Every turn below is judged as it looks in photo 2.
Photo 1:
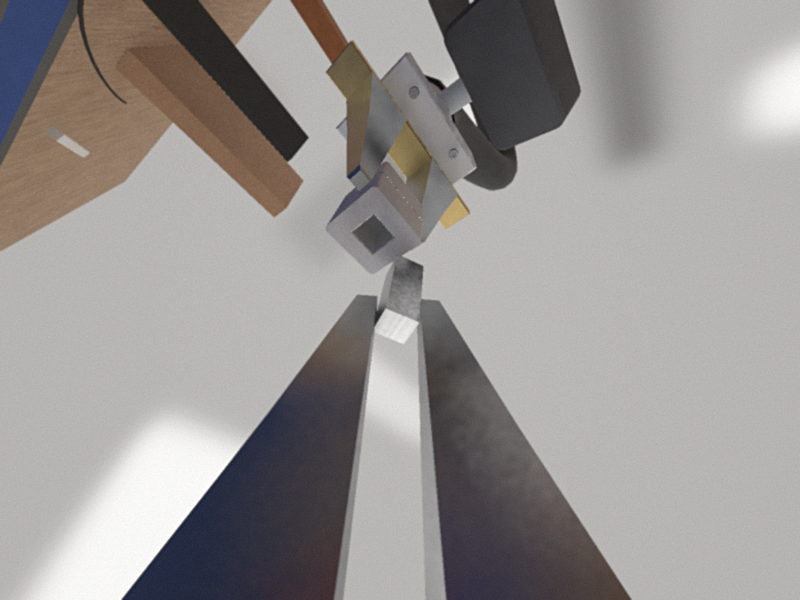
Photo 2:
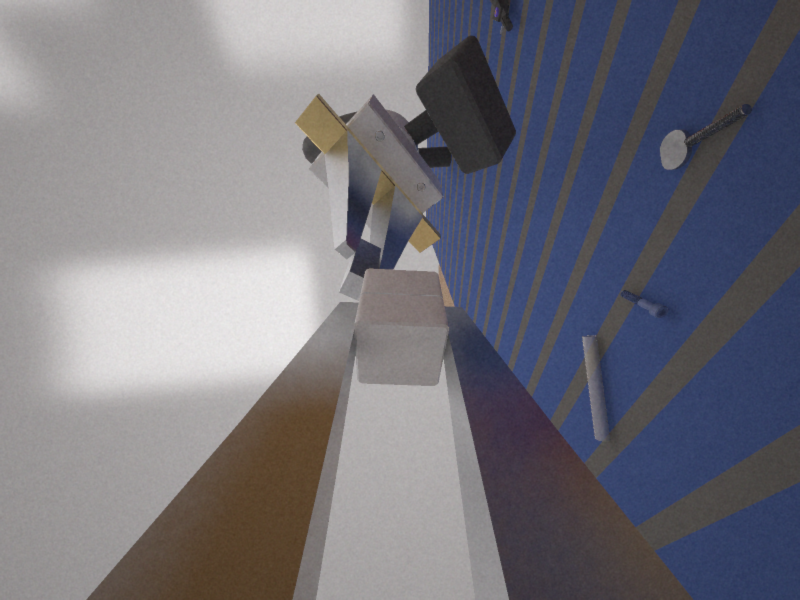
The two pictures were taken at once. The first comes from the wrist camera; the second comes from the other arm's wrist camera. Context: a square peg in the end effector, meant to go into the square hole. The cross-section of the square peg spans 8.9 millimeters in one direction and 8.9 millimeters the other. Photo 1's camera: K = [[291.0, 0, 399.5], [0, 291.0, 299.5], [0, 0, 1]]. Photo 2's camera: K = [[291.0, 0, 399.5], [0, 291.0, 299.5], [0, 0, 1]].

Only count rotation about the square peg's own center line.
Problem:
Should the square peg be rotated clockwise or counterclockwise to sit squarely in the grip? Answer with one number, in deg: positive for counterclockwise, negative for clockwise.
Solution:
-20
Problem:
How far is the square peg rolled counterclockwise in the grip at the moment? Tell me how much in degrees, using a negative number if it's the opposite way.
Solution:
20
